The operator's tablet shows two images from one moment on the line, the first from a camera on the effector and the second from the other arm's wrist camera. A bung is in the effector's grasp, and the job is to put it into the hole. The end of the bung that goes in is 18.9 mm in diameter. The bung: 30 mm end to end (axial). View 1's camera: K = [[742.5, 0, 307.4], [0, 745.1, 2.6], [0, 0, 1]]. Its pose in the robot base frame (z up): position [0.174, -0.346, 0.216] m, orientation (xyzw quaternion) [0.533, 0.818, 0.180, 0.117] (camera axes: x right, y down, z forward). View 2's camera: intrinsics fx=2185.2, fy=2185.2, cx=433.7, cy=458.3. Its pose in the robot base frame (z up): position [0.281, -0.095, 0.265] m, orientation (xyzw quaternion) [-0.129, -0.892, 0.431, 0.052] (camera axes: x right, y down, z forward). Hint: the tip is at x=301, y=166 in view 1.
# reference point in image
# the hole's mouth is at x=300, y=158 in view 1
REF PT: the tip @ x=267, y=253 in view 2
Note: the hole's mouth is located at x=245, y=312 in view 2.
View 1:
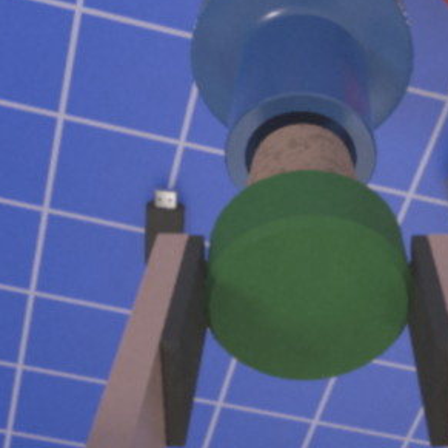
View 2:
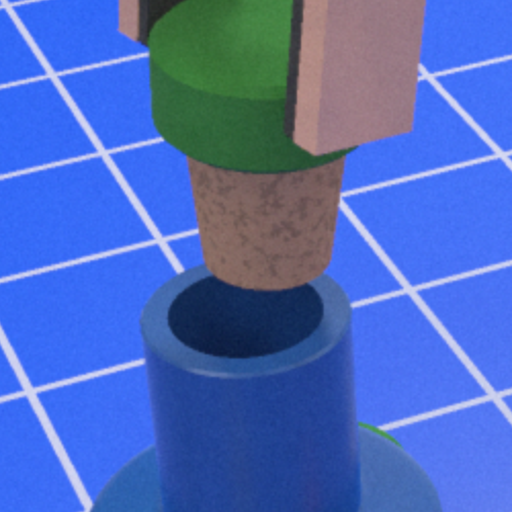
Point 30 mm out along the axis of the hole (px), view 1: x=298, y=295
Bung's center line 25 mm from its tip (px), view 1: x=307, y=280
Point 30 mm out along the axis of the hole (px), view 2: x=226, y=96
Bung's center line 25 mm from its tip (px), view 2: x=265, y=70
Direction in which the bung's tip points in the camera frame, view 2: [-0.04, 0.78, 0.62]
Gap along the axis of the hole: 7.1 mm
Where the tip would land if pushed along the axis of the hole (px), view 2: x=271, y=302
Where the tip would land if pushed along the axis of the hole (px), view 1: x=302, y=140
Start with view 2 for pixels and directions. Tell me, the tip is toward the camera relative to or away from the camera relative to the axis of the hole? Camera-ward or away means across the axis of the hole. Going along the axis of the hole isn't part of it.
Away
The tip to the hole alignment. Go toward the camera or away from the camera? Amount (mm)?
Toward, 1.8 mm
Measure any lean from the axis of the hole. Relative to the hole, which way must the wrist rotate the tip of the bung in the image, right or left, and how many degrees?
Right, 3 degrees
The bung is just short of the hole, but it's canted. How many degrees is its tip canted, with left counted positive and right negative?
+3°
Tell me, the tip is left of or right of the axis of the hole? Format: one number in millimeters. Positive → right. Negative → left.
3.2
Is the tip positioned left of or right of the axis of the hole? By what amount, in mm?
Right, 3.2 mm
